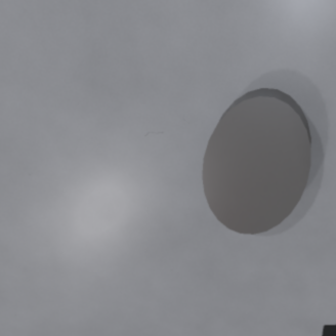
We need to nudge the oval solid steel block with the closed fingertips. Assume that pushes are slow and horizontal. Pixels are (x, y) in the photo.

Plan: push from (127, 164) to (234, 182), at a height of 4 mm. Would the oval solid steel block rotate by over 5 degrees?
Yes.
